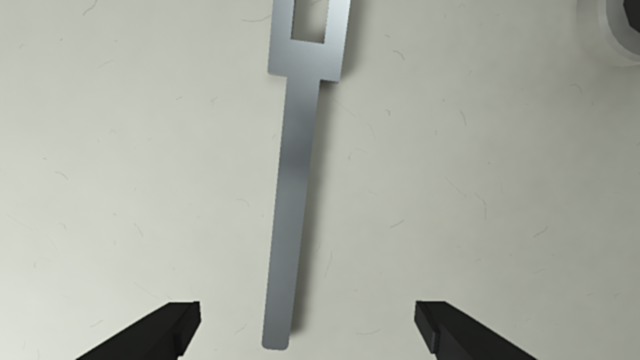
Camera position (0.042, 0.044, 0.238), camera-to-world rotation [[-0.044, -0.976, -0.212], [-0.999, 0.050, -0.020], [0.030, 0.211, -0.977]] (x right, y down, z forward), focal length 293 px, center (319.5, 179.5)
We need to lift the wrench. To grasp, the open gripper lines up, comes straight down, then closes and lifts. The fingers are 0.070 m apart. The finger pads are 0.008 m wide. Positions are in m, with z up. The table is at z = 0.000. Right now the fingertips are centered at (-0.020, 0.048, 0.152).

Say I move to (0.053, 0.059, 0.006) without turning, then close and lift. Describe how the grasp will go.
It swings in the fingers, since they grip too far from its center of mass.
